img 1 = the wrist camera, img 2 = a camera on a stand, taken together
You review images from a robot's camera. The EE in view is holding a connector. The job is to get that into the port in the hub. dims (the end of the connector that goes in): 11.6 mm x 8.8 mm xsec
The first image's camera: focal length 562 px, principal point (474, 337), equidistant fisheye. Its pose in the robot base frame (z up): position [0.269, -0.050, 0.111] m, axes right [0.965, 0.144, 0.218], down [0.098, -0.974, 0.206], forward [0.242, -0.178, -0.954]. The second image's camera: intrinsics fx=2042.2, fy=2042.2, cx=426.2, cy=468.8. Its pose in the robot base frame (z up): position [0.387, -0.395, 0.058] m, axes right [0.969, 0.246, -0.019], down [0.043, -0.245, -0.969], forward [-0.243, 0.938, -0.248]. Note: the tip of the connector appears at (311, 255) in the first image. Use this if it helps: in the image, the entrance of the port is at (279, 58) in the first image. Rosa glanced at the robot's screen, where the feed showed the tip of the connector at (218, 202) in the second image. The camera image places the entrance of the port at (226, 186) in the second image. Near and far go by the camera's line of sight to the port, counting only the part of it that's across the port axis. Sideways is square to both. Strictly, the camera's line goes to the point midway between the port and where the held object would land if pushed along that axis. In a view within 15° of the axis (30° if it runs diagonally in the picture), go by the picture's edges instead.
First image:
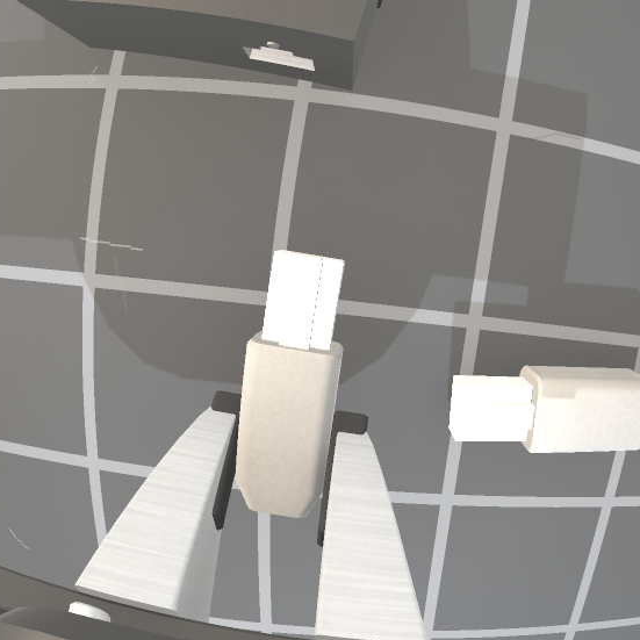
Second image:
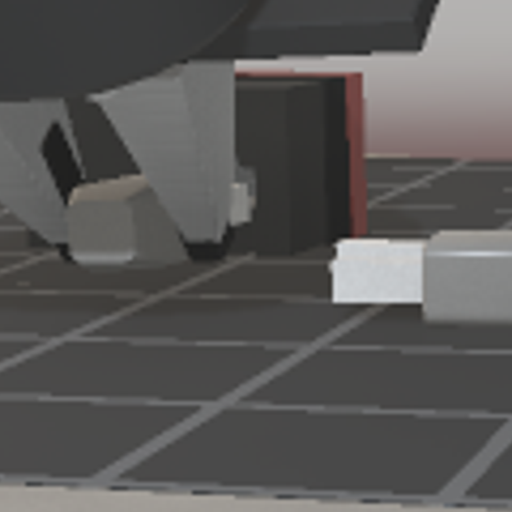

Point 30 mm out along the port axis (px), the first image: (236, 227)
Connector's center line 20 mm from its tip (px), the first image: (293, 369)
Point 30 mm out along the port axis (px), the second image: (153, 205)
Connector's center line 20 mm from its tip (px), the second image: (171, 214)
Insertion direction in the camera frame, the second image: [0.34, -0.24, 0.91]
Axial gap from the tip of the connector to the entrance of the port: 32.0 mm
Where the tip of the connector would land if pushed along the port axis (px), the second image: (292, 181)
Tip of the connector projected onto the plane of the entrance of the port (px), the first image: (357, 73)
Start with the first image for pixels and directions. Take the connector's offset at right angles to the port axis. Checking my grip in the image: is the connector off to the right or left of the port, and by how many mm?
Right, 13.7 mm
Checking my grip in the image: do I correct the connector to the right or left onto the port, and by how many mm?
Left, 13.7 mm
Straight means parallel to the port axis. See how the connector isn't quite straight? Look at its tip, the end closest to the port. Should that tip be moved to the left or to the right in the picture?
Right
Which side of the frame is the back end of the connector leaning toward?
Right
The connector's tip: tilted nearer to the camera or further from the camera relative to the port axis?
Further
